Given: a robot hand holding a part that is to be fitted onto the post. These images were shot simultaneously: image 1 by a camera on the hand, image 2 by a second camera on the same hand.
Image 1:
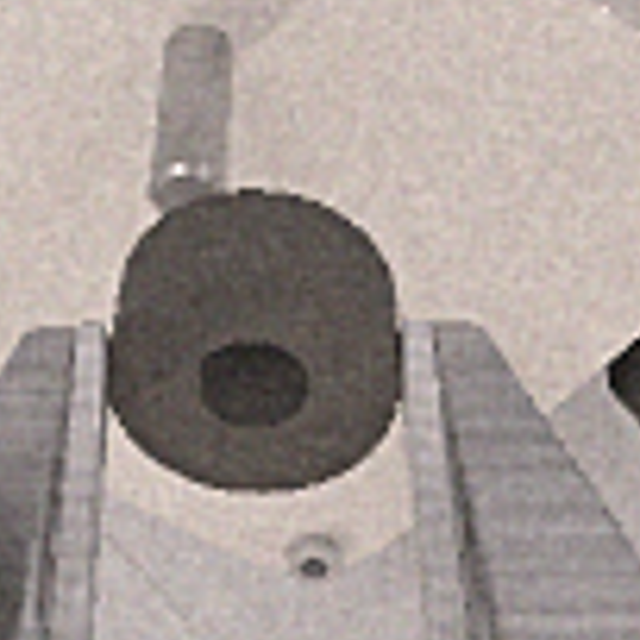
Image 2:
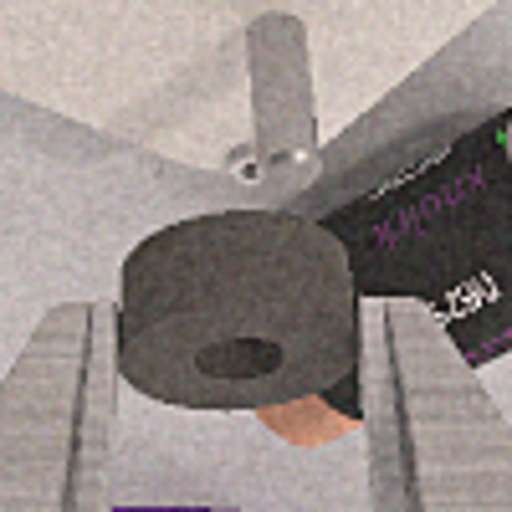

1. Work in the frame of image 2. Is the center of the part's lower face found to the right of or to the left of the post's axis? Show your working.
Leading end at (234, 268), post at (289, 176)
Gap along the axis ≈ 9.4 mm
Pushed straight on, it lands at (229, 177)
Its miss has a component of 60.1 px to the left
Scale that way ≈ 10.75 px/mm
Offset = 60.1 / 10.75 = 5.6 mm
So: left

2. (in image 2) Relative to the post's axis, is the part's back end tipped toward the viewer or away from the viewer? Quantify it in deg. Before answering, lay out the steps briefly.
If it were straight, the part would be seen about 58° from end-on
It's seen about 62° from end-on
Its back end leans 62 - 58 = 4° away from the viewer, so its leading end points toward the viewer
So: 4° away

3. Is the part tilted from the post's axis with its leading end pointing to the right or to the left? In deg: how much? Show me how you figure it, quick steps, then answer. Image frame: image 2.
Leading end at (234, 268)
10 mm back along its center line: (242, 383)
If it were straight, that would be at (239, 379)
The difference has a component of 2.2 px to the right
At about 12.28 px/mm, that's 2.2 / 12.28 = 0.2 mm
Its back end leans asin(0.2 / 10) = 1° that way, so its leading end points to the left
So: 1° left

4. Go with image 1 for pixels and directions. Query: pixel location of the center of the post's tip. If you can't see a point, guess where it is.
(187, 199)

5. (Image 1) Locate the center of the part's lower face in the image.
(257, 298)

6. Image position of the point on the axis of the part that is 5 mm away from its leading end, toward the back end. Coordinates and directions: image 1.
(254, 350)

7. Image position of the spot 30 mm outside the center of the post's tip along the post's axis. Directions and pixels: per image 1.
(157, 560)

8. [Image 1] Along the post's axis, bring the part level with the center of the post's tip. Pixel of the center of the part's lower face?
(259, 203)
